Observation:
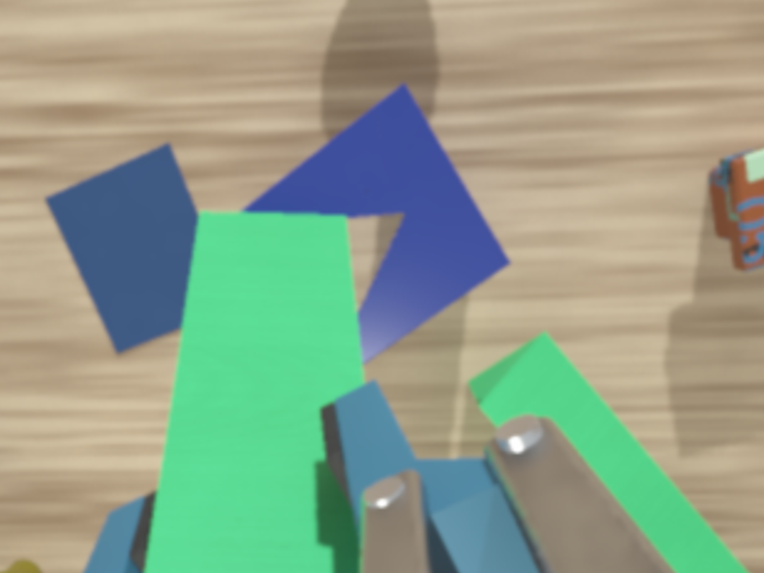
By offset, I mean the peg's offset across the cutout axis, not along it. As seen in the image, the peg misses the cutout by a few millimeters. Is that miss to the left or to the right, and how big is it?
To the left, 15.9 mm
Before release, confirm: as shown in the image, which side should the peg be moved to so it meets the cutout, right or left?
Right
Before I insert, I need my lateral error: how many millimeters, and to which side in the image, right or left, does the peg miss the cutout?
15.9 mm, left
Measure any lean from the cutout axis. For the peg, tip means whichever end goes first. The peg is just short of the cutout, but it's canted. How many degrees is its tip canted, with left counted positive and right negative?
+4°
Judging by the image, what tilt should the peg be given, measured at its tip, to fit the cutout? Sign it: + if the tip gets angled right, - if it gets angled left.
4°
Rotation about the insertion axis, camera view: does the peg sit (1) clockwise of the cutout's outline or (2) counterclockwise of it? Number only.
1
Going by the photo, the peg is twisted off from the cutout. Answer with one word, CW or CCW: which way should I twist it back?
CCW
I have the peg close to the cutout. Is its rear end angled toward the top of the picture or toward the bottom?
Bottom
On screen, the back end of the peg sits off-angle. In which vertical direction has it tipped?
Down
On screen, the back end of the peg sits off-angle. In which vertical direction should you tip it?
Up
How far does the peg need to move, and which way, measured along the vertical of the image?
4.0 mm toward the bottom
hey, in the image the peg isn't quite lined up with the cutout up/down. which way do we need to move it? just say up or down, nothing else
down
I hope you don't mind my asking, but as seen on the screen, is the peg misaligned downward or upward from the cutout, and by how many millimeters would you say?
Upward, 4.0 mm
